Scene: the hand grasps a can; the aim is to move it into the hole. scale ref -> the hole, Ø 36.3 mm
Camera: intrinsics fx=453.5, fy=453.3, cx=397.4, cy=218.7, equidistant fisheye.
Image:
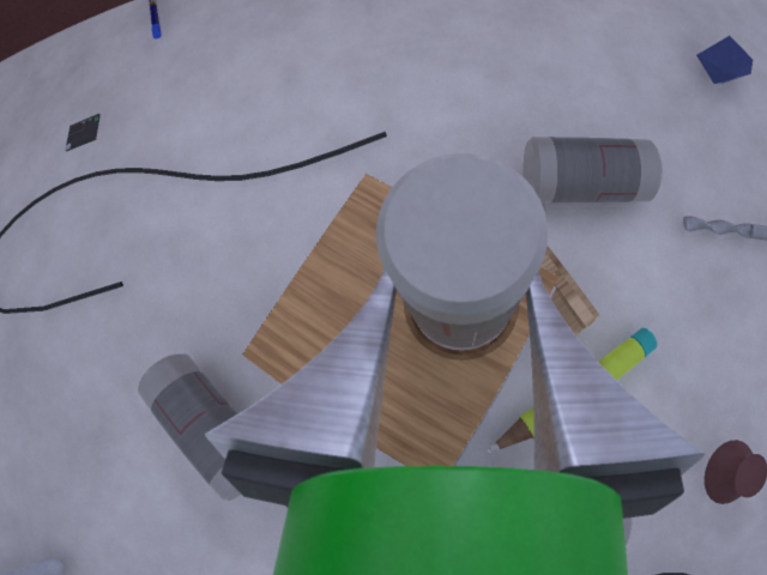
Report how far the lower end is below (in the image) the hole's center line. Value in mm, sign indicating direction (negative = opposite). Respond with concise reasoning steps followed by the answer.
Lower end at [462, 300], hole at [461, 302]
Gap along the axis ≈ 2.2 mm
Pushed straight in, it lands at [461, 302]
Its miss has a component of 0.0 px toward the top of the picture
Scale that way ≈ 2.84 px/mm
Offset = 0.0 / 2.84 = 0.0 mm
Answer: 0.0
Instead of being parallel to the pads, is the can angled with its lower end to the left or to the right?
right
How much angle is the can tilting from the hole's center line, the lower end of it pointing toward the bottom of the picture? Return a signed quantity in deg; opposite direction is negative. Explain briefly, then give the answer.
Lower end at [462, 300]
50 mm back along its center line: [462, 256]
If it were straight, that would be at [474, 257]
The difference has a component of 1.2 px toward the top of the picture
At about 4.08 px/mm, that's 1.2 / 4.08 = 0.3 mm
Its upper end leans asin(0.3 / 50) = 0° that way
Answer: 0
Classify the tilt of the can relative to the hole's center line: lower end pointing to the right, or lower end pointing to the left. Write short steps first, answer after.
Lower end at [462, 300]
50 mm back along its center line: [462, 256]
If it were straight, that would be at [474, 257]
The difference has a component of 12.5 px to the left
At about 4.25 px/mm, that's 12.5 / 4.25 = 2.9 mm
Its upper end leans asin(2.9 / 50) = 3° that way, so its lower end points to the right
Answer: right
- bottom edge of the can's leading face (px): [463, 344]
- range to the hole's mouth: 15.7 cm
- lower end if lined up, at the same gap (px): [462, 300]
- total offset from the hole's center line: 0.0 mm
